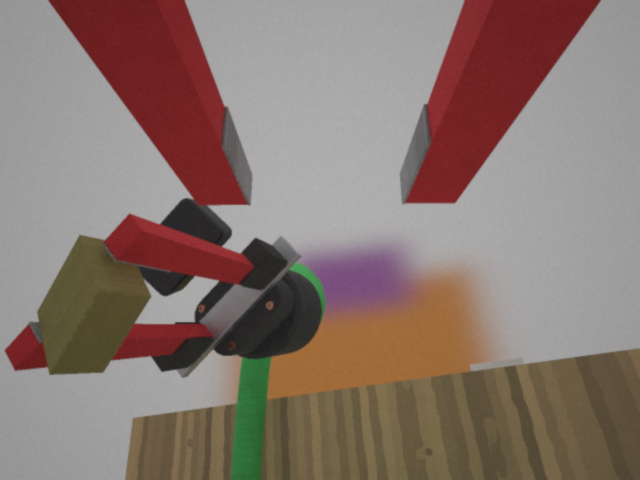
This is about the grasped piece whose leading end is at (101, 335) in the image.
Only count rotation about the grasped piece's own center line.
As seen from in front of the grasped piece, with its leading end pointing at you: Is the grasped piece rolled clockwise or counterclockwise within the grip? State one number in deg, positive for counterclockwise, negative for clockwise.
12.5
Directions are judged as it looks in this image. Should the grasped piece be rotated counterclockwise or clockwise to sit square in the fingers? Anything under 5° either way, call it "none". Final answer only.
clockwise
